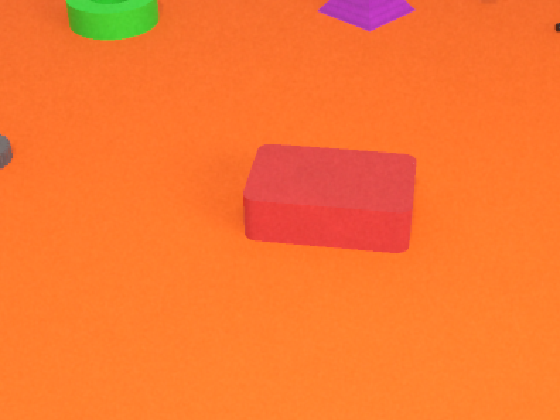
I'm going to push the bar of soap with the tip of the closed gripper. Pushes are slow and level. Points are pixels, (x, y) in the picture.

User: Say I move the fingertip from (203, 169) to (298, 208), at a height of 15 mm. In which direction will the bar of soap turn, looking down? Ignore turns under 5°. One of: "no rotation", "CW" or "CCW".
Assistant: CCW
